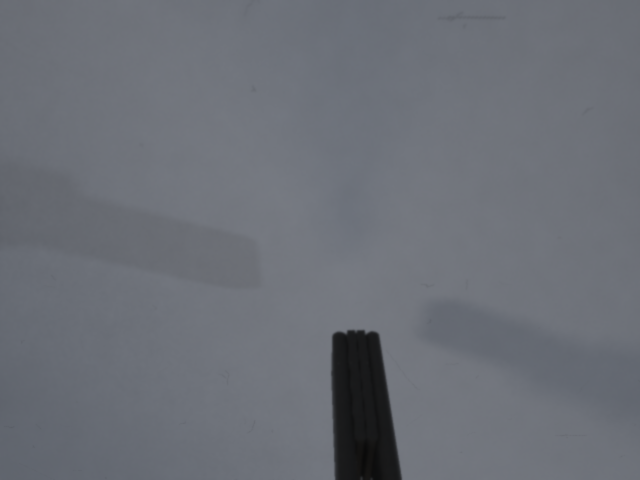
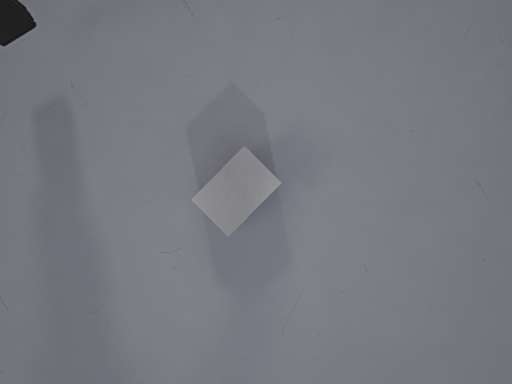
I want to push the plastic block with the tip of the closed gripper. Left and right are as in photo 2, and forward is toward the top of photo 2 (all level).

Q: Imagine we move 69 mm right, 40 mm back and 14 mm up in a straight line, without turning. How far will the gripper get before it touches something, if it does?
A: All the way
